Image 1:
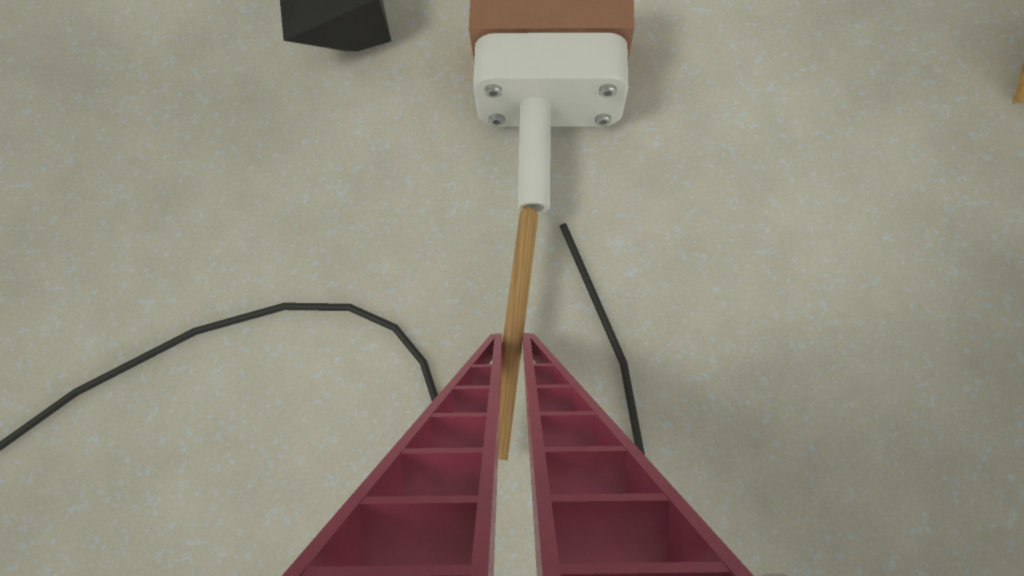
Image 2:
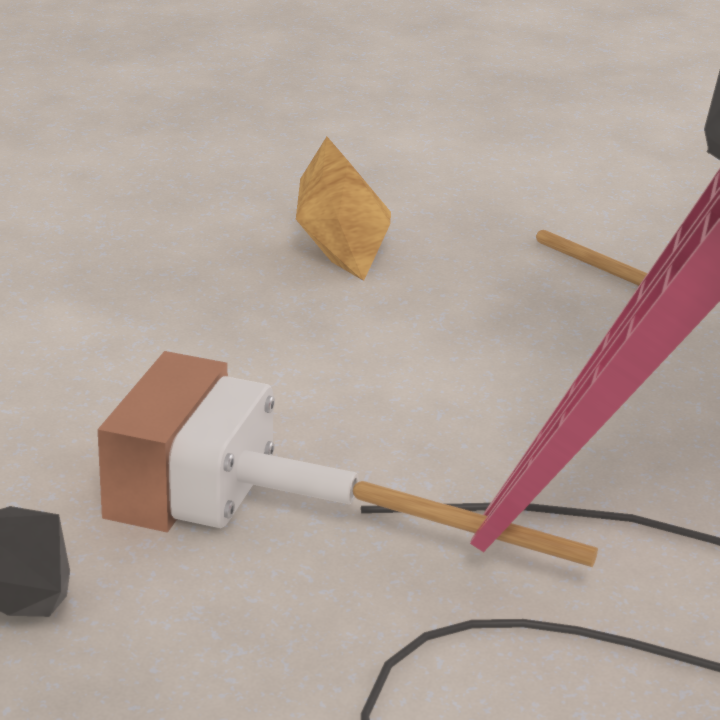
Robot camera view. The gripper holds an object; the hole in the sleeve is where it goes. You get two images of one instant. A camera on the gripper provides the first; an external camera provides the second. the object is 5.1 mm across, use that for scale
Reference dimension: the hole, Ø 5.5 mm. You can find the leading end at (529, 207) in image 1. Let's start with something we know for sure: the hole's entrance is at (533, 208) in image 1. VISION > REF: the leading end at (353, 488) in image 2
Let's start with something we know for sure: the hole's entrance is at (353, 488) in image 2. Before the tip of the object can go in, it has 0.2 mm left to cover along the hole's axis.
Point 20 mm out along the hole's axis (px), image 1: (532, 279)
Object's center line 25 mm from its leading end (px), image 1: (518, 298)
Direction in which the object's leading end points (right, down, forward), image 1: [0.13, -0.96, 0.26]
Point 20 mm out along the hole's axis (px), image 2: (427, 503)
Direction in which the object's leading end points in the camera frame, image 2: [-0.92, -0.24, 0.32]
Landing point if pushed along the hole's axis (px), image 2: (352, 488)
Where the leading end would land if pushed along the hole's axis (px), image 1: (529, 207)
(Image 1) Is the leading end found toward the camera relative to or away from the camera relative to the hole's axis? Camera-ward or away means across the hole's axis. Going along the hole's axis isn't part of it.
Toward
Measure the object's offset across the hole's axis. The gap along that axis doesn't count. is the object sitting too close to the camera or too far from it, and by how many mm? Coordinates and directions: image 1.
too close to the camera, 1 mm
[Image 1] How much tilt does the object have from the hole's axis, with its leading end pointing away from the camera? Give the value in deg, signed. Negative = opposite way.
-1
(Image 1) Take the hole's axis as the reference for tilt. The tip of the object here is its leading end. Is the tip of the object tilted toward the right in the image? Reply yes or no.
yes
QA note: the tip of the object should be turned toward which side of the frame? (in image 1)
Left
